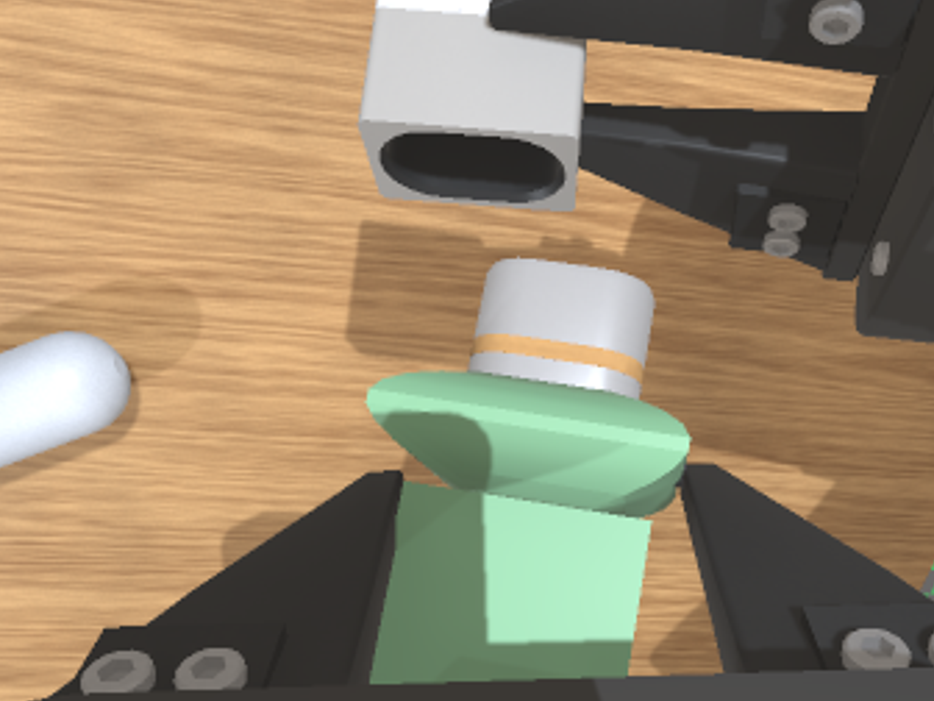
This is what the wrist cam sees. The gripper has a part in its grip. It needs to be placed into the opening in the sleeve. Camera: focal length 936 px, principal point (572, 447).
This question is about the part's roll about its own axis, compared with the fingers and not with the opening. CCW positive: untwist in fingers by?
-5°
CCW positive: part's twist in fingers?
+5°
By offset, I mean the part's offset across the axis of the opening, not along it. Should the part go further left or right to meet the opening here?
left
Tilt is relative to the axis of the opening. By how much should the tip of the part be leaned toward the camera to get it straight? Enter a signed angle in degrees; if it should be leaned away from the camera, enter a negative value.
-5°
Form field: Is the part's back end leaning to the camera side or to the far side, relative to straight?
The back end leans 5° to the far side.
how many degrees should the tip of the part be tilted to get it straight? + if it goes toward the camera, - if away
-5°
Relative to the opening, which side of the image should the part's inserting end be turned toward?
Left
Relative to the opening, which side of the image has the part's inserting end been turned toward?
Right
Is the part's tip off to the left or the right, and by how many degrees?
The right, 5°
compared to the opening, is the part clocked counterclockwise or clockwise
counterclockwise
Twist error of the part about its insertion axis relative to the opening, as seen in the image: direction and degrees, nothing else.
counterclockwise 5°
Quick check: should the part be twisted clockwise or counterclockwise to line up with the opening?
clockwise
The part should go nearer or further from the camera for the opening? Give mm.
Nearer, 1.3 mm.
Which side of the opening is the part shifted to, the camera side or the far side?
The far side, 1.3 mm.
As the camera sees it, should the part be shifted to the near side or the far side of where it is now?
the near side
